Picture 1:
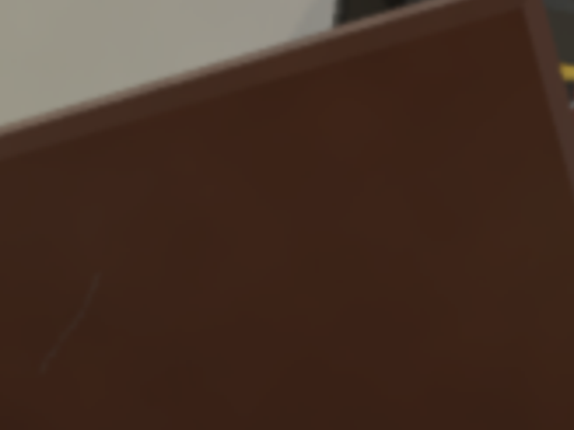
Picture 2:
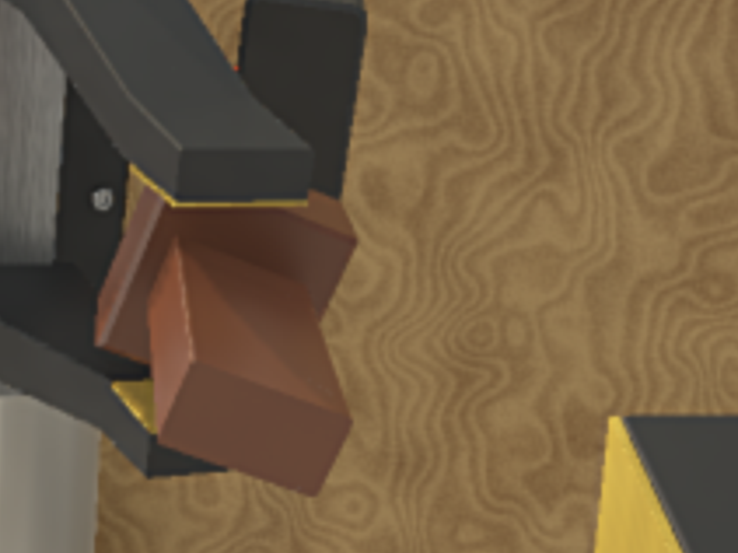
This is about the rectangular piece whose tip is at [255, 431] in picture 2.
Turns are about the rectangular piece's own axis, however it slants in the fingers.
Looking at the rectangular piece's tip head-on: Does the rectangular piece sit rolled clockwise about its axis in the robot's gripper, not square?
Yes
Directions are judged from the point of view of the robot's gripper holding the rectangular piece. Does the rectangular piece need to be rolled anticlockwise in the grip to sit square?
No
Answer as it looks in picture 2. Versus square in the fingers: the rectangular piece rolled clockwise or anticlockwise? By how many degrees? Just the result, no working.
16° clockwise
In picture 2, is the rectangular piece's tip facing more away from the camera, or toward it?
Toward
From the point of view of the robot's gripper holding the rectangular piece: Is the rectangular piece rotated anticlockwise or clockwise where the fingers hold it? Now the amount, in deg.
16° anticlockwise
